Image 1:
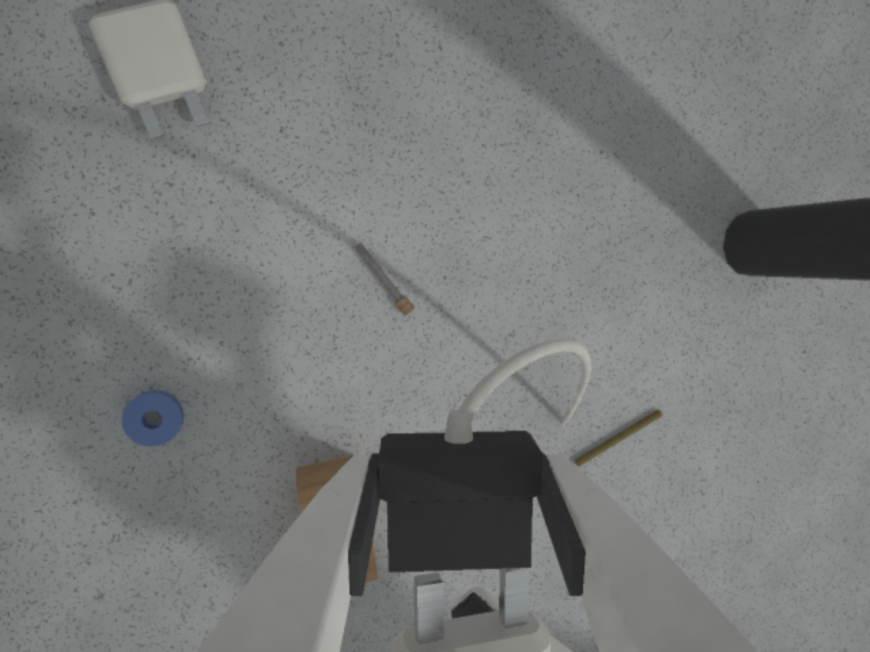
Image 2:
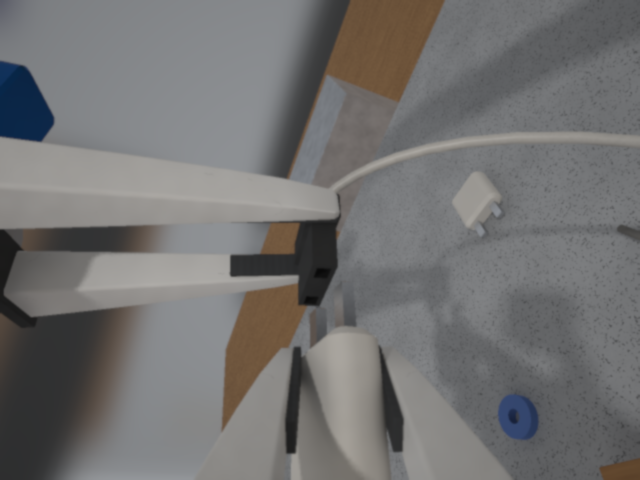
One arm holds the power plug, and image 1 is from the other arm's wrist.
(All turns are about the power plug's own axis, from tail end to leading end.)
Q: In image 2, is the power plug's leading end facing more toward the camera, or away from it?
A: away
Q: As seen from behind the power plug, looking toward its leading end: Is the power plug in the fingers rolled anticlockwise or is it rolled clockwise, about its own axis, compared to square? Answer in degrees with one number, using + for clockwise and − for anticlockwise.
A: 22
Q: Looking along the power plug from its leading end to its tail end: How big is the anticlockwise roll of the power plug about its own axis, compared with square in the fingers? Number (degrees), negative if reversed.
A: 22
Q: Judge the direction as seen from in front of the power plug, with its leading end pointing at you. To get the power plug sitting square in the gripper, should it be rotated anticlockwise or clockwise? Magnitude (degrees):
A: clockwise, 22 degrees
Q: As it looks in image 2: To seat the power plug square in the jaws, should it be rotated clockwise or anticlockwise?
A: anticlockwise
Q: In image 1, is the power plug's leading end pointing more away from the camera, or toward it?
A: toward
